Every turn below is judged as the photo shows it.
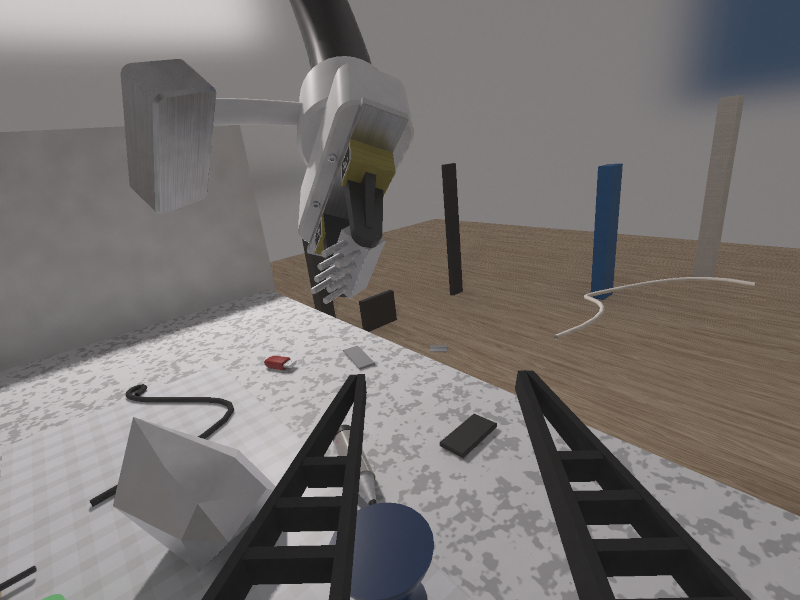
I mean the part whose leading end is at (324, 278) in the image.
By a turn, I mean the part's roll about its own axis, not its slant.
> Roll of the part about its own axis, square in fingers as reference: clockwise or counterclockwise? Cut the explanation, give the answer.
counterclockwise

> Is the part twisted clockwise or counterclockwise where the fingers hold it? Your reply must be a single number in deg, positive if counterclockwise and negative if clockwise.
+7

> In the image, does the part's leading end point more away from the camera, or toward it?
toward
